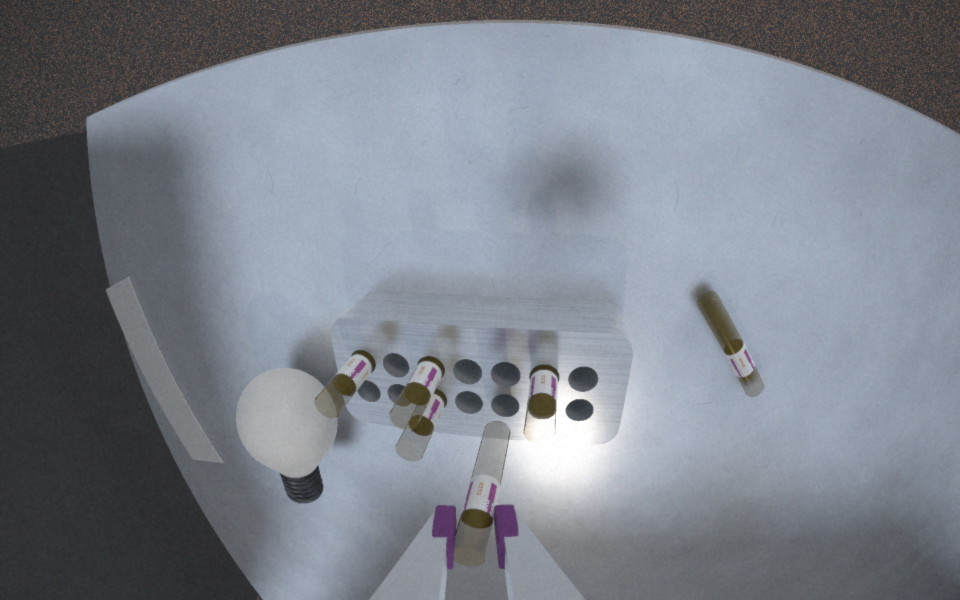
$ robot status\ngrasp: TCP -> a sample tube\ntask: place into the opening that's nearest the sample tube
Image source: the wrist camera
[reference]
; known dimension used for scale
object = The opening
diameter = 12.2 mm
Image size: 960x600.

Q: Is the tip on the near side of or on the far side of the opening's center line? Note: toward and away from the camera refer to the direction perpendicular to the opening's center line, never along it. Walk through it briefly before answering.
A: Tip at (497, 430), opening at (505, 405)
Gap along the axis ≈ 10.5 mm
Pushed straight in, it lands at (501, 414)
Its miss has a component of 9.4 px to the far side
Scale that way ≈ 1.84 px/mm
Offset = 9.4 / 1.84 = 5.1 mm
Final answer: far side
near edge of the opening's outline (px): (507, 394)
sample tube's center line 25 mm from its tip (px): (487, 473)
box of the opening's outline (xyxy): [491, 394, 519, 417]
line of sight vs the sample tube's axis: 41°
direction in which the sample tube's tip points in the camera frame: [0.18, -0.37, 0.91]
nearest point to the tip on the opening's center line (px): (501, 421)
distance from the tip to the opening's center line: 5.2 mm
